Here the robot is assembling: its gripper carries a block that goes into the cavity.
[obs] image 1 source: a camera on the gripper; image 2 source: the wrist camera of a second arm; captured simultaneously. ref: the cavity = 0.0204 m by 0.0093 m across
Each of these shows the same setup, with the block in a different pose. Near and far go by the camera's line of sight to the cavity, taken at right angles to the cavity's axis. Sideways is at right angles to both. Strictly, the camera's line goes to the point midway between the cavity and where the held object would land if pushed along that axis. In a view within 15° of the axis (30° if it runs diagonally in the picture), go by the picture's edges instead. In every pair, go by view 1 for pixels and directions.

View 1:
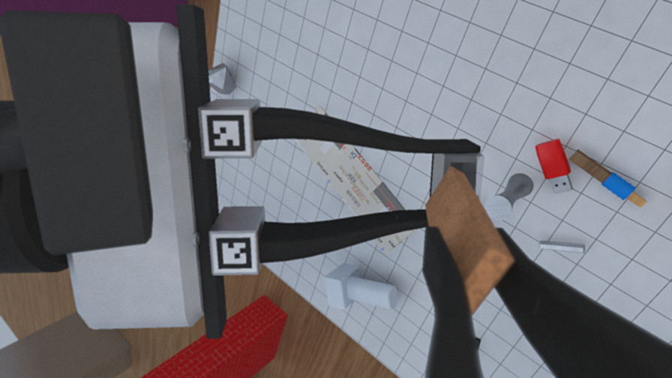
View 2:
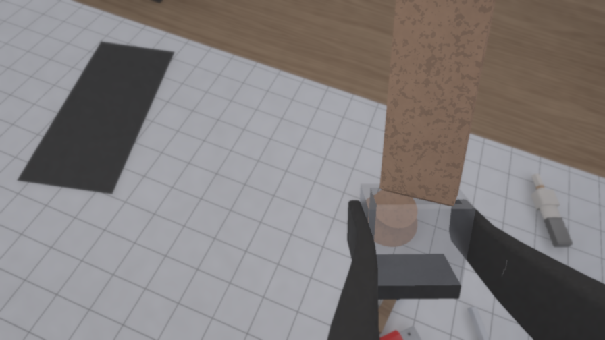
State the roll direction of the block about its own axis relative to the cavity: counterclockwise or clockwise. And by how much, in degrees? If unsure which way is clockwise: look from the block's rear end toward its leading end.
28° clockwise

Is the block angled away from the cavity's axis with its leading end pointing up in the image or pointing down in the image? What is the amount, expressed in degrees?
0°

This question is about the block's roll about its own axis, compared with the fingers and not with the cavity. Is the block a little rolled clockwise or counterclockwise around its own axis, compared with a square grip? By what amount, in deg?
28° clockwise

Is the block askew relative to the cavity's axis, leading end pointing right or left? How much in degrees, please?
4° right

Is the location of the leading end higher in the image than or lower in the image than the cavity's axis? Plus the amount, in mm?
1.5 mm higher
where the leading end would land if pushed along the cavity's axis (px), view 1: (442, 185)
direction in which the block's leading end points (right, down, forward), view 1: [0.13, -0.28, 0.95]

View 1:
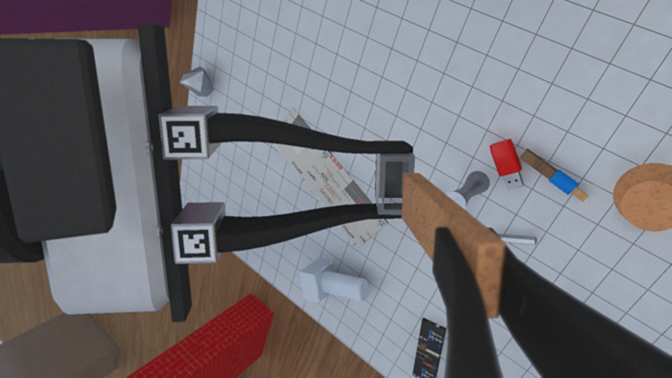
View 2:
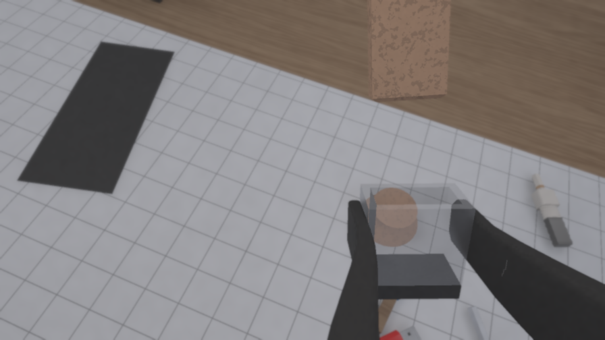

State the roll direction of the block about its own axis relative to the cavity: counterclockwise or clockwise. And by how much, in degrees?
0°

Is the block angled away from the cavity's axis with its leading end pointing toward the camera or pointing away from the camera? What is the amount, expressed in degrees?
1° away

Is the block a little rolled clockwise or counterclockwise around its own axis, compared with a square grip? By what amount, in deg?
0°

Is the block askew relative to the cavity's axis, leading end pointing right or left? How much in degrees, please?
6° left

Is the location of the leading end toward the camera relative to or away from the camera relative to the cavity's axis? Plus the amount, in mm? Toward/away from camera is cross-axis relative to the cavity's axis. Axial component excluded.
2.6 mm toward
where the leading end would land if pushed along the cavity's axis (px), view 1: (402, 177)
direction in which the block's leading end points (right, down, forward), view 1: [-0.07, -0.24, 0.97]

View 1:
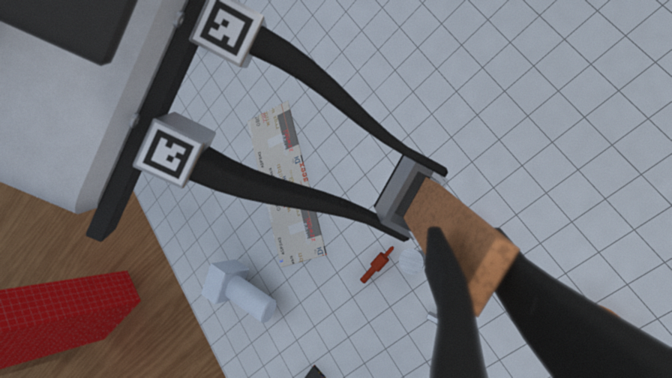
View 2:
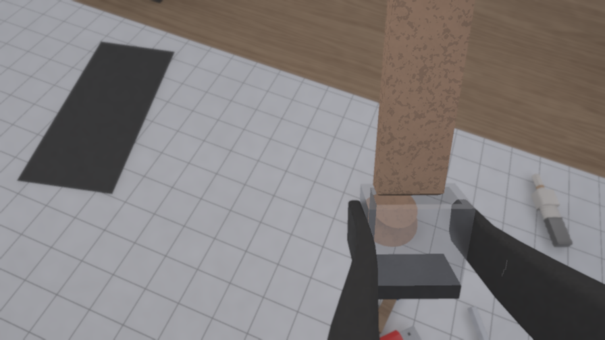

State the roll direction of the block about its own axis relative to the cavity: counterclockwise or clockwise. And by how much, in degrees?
1° counterclockwise

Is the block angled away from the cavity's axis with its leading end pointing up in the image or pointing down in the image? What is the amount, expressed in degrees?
0°

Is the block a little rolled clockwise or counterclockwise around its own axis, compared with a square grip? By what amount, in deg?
27° clockwise

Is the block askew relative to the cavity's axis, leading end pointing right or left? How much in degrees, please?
1° right

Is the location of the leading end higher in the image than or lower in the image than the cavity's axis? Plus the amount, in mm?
0.7 mm higher
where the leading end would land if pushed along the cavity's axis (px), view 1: (420, 200)
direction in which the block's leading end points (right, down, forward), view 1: [-0.01, -0.20, 0.98]

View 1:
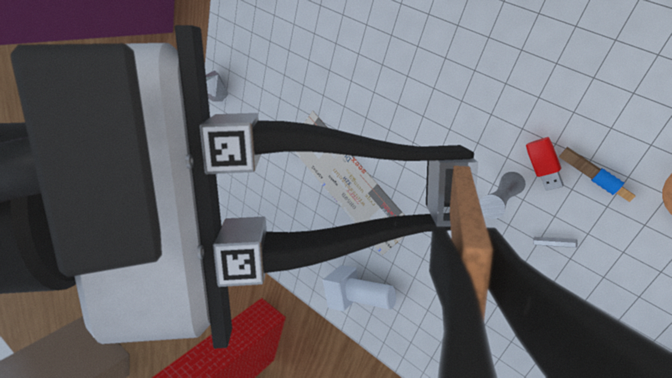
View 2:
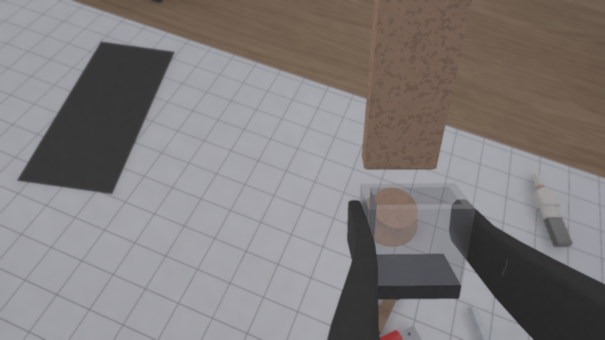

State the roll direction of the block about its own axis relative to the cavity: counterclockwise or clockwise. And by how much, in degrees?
2° clockwise

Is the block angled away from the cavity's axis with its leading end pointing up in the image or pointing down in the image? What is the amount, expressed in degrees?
0°

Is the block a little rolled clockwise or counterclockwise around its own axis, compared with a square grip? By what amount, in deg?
0°

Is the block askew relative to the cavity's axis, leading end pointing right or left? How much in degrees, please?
11° right

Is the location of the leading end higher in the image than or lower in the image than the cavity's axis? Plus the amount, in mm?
5.3 mm higher
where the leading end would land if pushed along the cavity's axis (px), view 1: (453, 181)
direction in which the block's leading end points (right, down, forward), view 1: [0.22, -0.28, 0.93]

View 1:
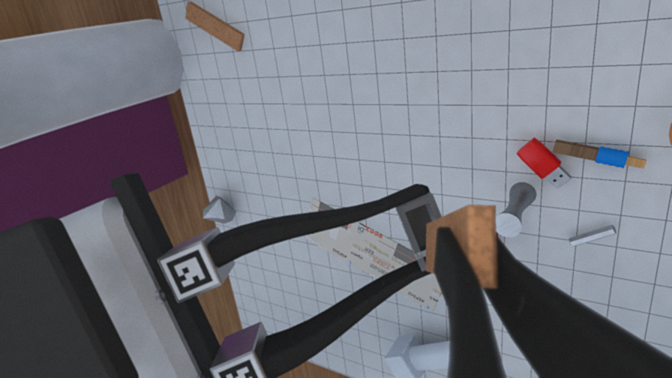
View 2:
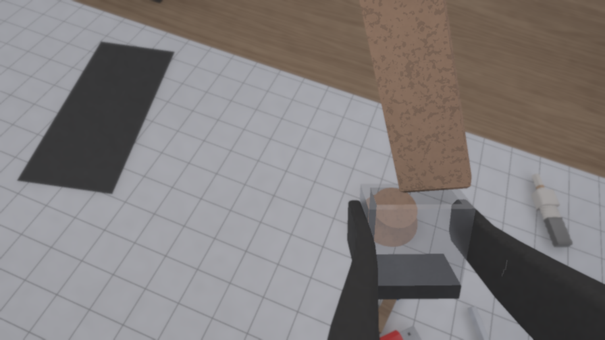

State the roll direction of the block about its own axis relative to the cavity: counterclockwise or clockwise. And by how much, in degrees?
24° clockwise

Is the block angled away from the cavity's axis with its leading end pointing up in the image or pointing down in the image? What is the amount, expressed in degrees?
15° down

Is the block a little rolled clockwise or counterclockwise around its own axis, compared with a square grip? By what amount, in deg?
1° clockwise

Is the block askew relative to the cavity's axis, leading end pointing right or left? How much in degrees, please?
2° right

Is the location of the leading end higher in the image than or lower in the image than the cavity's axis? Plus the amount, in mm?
4.6 mm lower
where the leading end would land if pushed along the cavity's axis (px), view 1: (432, 245)
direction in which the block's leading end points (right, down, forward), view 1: [0.08, 0.13, 0.99]

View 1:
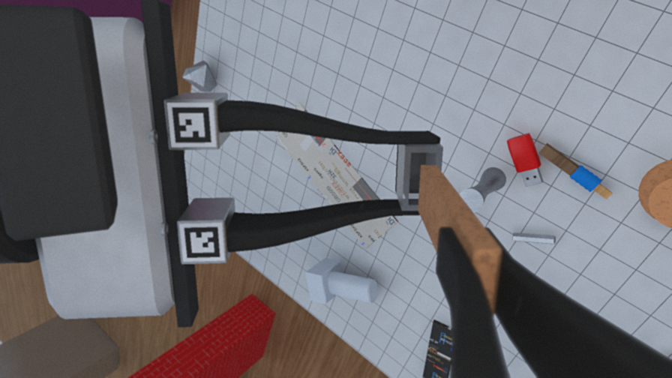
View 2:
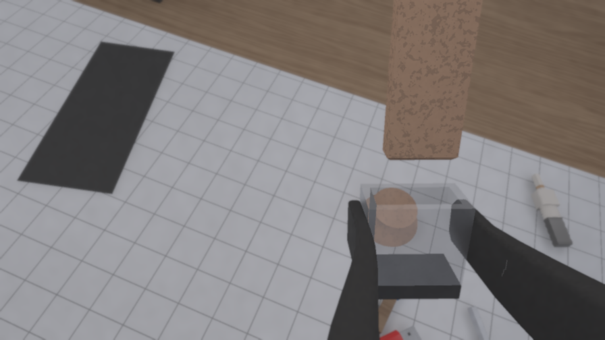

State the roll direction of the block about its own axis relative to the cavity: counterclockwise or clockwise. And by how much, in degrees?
0°

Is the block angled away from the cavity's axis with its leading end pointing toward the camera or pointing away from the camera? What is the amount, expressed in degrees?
0°

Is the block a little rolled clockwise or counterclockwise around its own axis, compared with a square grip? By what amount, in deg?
0°

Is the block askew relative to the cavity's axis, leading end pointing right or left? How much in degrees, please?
0°

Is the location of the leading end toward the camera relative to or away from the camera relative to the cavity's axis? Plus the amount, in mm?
0.0 mm
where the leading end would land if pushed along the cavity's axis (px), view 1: (422, 179)
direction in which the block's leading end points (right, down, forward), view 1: [0.03, -0.29, 0.96]
